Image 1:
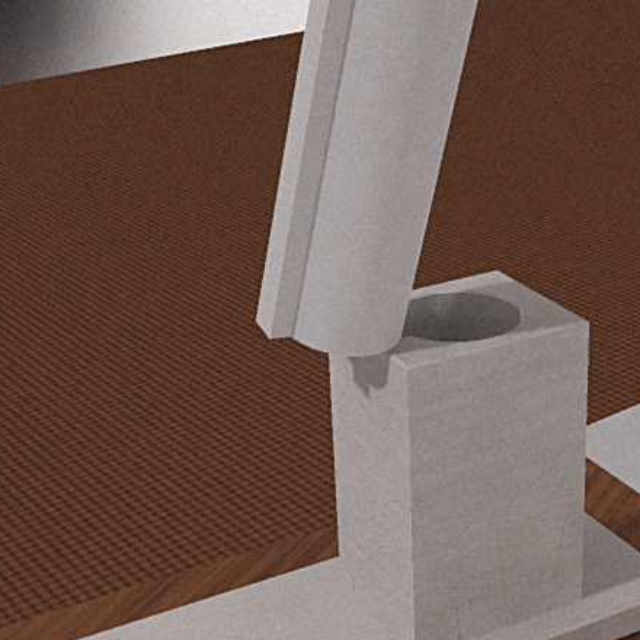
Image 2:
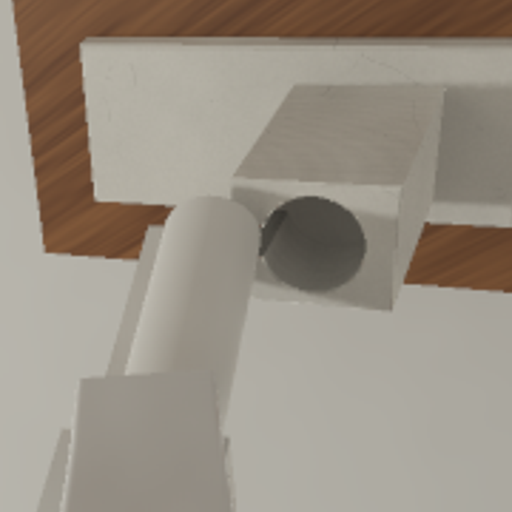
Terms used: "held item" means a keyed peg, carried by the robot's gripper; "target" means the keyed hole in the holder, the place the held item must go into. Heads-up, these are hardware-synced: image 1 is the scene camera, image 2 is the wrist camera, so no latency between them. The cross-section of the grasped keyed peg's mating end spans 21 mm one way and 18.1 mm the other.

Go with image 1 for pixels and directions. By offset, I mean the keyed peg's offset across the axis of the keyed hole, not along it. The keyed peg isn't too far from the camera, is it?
No, it isn't.
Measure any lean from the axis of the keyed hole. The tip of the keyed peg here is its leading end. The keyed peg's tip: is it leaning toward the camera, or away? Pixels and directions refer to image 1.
away
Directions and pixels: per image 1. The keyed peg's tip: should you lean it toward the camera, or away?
toward
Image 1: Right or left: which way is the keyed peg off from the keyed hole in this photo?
It's off to the left.
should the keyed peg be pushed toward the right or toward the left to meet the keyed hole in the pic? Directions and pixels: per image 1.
toward the right
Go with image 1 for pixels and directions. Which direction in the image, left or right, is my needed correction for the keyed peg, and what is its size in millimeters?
Right, 17 mm
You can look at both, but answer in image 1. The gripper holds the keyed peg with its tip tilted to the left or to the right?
The tip is tilted to the left.
